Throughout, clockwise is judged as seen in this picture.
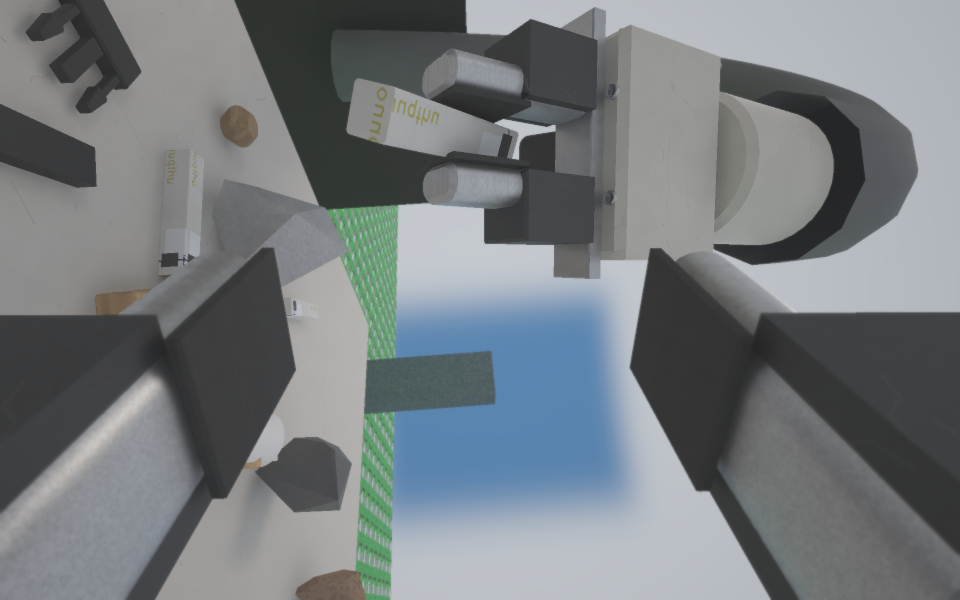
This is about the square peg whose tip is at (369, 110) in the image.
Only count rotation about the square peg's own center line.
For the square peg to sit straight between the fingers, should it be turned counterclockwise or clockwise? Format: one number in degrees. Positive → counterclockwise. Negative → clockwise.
+19

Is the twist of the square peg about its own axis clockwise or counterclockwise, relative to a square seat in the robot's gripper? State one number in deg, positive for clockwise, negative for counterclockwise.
+19
